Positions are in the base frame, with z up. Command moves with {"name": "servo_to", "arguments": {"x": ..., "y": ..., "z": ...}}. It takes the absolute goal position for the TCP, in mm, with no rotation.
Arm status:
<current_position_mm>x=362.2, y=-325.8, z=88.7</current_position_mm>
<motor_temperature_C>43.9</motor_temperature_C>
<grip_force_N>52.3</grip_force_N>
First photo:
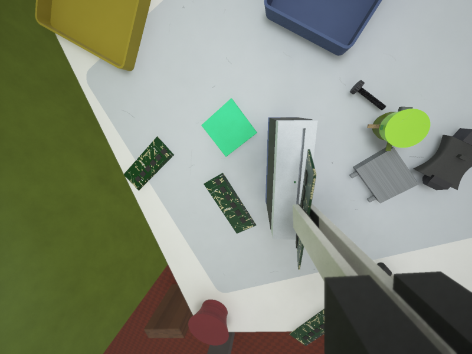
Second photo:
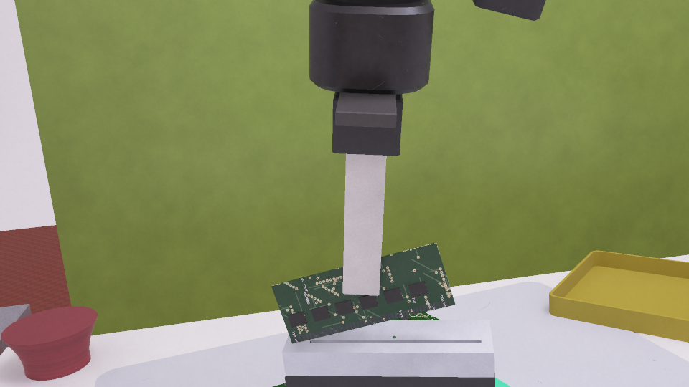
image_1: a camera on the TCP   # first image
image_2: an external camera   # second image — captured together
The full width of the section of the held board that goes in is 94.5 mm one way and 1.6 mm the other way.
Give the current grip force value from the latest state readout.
52.3 N
